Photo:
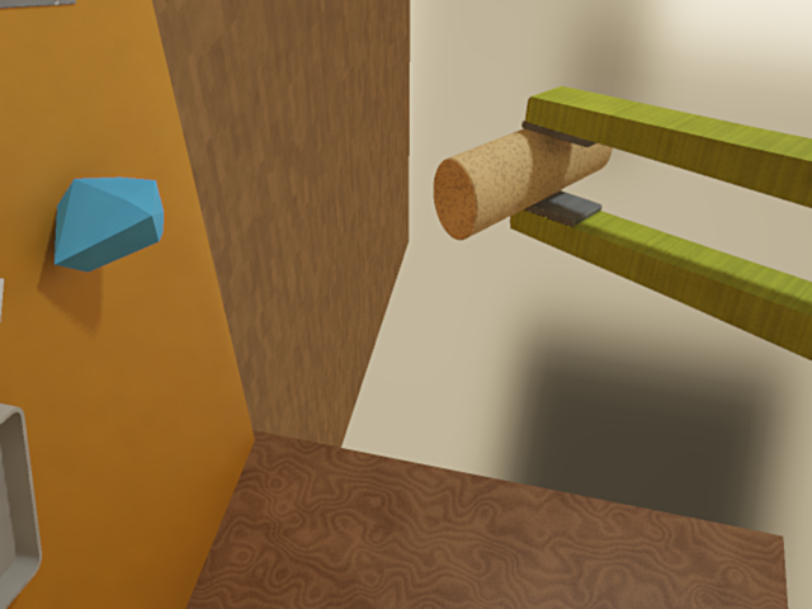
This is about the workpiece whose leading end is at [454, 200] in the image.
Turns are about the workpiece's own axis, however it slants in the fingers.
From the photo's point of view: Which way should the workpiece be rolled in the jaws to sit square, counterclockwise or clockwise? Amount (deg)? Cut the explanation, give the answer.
14° clockwise
